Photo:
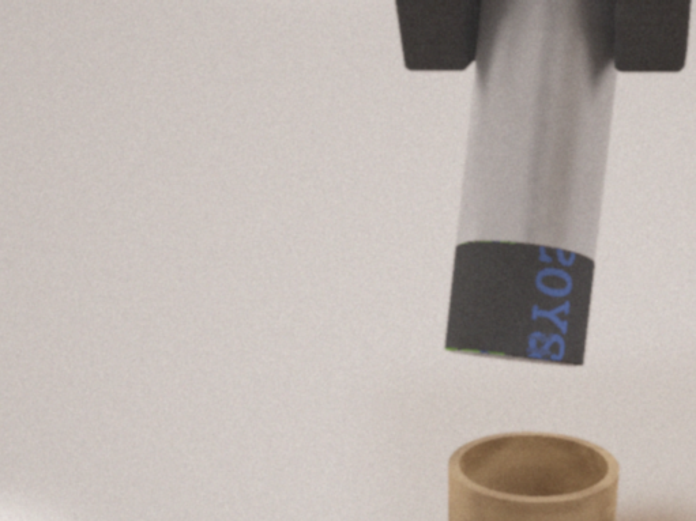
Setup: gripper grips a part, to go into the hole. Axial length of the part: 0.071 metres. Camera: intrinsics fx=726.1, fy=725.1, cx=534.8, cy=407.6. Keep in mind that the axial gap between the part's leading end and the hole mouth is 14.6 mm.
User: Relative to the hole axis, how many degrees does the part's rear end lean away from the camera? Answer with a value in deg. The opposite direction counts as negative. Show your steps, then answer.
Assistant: If it were straight, the part would be seen about 74° from end-on
It's seen about 91° from end-on
Its rear end leans 91 - 74 = 17° away from the camera, so its tip points towards the camera
Answer: 17

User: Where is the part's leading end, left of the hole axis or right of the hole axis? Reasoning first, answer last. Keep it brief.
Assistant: Tip at x=513, y=359, hole at x=533, y=462
Gap along the axis ≈ 14.6 mm
Pushed straight in, it lands at x=512, y=449
Its miss has a component of 22.3 px left
Scale that way ≈ 6.51 px/mm
Offset = 22.3 / 6.51 = 3.4 mm
Answer: Left

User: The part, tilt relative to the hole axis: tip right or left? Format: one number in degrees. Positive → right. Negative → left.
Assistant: -5

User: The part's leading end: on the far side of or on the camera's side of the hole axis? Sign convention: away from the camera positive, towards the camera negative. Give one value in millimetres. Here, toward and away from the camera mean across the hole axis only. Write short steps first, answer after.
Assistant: Tip at x=513, y=359, hole at x=533, y=462
Gap along the axis ≈ 14.6 mm
Pushed straight in, it lands at x=512, y=449
Its miss has a component of 13.3 px away from the camera
Scale that way ≈ 2.6 px/mm
Offset = 13.3 / 2.6 = 5.1 mm
Answer: 5.1
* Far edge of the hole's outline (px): x=533, y=435
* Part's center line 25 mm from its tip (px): x=532, y=192
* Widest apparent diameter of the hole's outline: 149 px
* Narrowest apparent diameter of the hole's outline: 61 px
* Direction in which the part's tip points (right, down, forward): [-0.11, 0.99, 0.04]
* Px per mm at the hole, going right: 6.7
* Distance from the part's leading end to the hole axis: 6.1 mm
